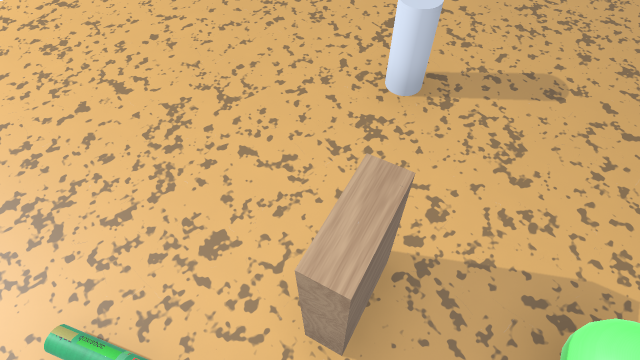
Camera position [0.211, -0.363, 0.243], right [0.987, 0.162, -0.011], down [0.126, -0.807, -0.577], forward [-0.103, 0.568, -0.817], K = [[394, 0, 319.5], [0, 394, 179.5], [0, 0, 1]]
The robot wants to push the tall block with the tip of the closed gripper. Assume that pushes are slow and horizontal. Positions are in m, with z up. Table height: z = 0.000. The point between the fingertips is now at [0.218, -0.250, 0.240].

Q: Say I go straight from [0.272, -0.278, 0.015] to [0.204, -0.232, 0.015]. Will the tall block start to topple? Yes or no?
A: No
